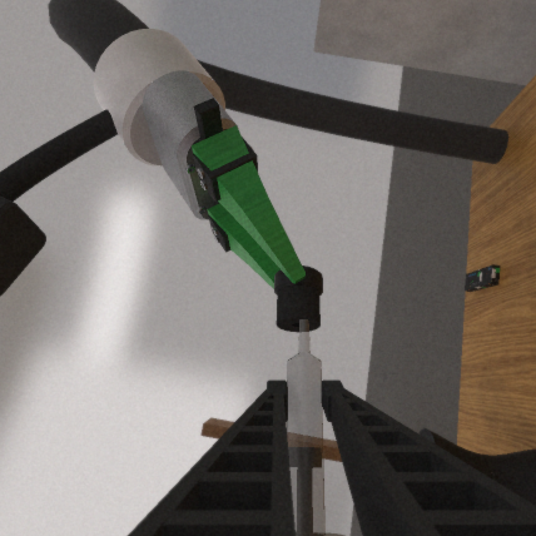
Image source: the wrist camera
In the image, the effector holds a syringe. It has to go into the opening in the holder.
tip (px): (304, 320)
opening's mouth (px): (298, 325)
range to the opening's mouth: 18.2 cm
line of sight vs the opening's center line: 70.7 deg
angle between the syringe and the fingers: 62.0 deg
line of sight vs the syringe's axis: 70.1 deg
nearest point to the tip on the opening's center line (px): (298, 329)
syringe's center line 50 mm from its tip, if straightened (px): (304, 456)
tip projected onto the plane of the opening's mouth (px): (304, 316)
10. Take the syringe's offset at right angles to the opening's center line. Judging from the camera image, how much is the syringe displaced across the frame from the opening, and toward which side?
2 mm toward the right
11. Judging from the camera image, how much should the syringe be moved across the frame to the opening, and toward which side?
2 mm toward the left
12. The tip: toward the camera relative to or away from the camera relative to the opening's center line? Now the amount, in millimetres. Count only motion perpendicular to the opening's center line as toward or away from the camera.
toward, 11 mm
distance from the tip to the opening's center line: 11 mm
